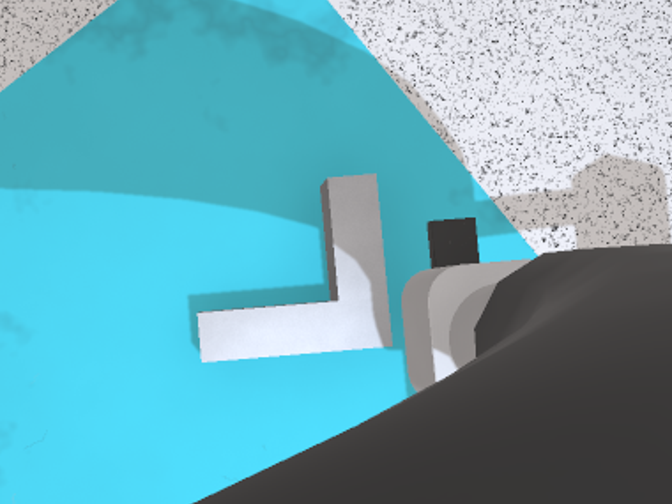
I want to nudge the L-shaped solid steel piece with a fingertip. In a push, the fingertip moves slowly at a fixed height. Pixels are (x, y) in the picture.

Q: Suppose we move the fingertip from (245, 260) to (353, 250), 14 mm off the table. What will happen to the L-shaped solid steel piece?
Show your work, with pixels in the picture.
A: In the picture, it goes mostly right.
The center of mass is at (316, 293).
The push's line passes above the center of mass.
Pushing right, above the center of mass, turns it clockwise.
Answer: It slides, and turns clockwise by about 10° (seen from above).
